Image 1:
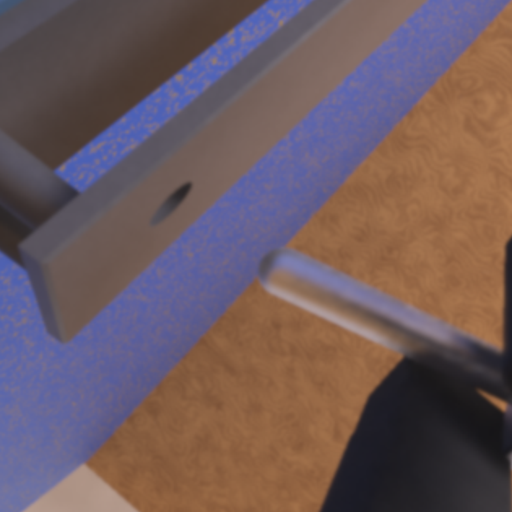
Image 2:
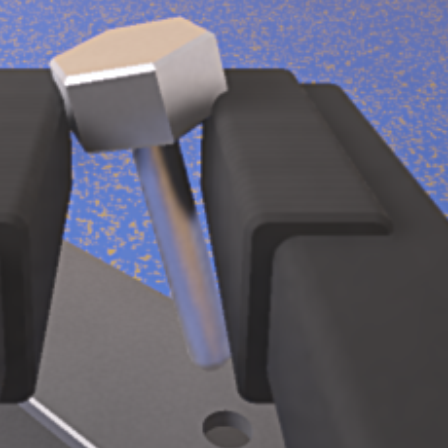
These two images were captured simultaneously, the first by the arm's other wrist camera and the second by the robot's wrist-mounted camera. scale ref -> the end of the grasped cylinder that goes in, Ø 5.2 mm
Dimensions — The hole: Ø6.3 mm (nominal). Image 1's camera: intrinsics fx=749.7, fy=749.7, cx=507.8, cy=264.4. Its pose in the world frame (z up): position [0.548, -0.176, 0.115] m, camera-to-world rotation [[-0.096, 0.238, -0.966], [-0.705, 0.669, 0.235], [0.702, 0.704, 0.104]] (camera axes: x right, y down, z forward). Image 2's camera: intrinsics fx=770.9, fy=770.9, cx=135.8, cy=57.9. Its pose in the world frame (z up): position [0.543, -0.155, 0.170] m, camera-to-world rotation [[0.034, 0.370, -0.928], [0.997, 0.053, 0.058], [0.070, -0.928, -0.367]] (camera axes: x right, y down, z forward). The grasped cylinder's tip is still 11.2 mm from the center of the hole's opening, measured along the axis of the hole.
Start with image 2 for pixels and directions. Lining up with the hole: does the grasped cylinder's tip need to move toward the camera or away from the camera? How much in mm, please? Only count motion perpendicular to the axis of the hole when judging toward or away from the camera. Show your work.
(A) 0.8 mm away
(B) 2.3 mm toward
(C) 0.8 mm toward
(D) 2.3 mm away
Image 2: tip at (214, 364), hole at (227, 429)
Image 1: tip at (261, 261), hole at (171, 204)
Let g be the gap along the axis, d the offset away from image 2's camera, and s the offset to the right in image 2
s ≈ -1.9 mm
In image 2 it looks 6.6 mm out along the axis: 0.73 g + 0.68 d + 0.01 s = 6.6
In image 1 it looks 10.4 mm out along the axis: 0.98 g + 0.21 d + 0.06 s = 10.4
Solving: g = 11.2 mm, d = -2.3 mm
Answer: D
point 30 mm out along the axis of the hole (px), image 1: (389, 376)
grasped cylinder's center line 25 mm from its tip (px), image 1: (472, 360)
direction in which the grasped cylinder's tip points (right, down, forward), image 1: [-0.89, -0.44, -0.11]
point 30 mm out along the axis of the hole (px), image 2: (237, 213)
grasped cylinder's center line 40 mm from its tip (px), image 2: (128, 46)
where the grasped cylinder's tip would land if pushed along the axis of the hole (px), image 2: (211, 441)
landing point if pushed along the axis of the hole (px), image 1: (174, 192)
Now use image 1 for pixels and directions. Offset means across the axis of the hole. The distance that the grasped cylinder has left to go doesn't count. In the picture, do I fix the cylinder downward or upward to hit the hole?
Fix it downward in the picture.
